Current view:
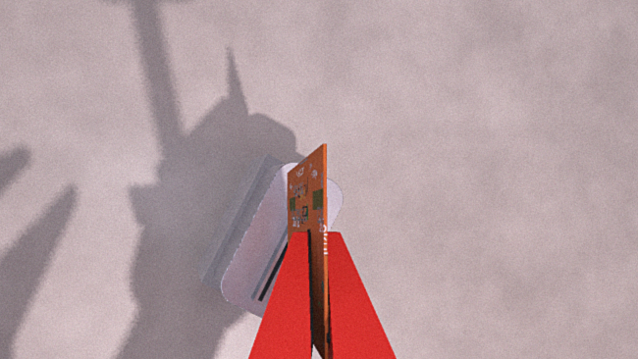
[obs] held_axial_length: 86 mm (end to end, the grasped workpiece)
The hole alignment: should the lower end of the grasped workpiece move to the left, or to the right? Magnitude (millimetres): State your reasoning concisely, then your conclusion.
Tip at [288, 237], hole at [288, 243]
Gap along the axis ≈ 6.9 mm
Pushed straight in, it lands at [285, 236]
Its miss has a component of 3.5 px to the left
Scale that way ≈ 2.25 px/mm
Offset = 3.5 / 2.25 = 1.6 mm
=> right, 1.6 mm

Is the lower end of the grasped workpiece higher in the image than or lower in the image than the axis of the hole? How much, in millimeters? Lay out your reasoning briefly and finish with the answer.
Tip at [288, 237], hole at [288, 243]
Gap along the axis ≈ 6.9 mm
Pushed straight in, it lands at [285, 236]
Its miss has a component of 7.8 px toward the top of the picture
Scale that way ≈ 2.3 px/mm
Offset = 7.8 / 2.3 = 3.4 mm
=> higher, 3.4 mm

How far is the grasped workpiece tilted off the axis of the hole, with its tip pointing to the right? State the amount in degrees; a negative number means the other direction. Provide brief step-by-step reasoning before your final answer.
Tip at [288, 237]
50 mm back along its center line: [305, 244]
If it were straight, that would be at [324, 251]
The difference has a component of 18.3 px to the left
At about 3.02 px/mm, that's 18.3 / 3.02 = 6.1 mm
Its tail end leans asin(6.1 / 50) = 7° that way, so its tip points to the right
=> +7

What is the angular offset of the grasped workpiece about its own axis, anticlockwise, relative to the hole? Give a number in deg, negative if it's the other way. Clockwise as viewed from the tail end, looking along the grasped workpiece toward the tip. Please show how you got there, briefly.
Across its tip, its midline runs from [288, 176] to [289, 298]
Matched to the hole, that would run from [316, 183] to [260, 292]
So it's rolled about 28° anticlockwise
=> +28

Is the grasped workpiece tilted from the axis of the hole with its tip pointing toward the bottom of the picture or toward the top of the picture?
down

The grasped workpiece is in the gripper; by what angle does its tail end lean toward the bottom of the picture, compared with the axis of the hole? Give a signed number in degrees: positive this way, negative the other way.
-3

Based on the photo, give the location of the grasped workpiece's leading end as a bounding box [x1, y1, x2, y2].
[286, 176, 290, 298]

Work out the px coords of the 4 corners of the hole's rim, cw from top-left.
[314, 187], [318, 189], [262, 301], [258, 299]

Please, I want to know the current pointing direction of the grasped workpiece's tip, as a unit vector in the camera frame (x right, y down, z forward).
[-0.11, 0.00, 0.99]

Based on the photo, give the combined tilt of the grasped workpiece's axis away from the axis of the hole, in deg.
7°
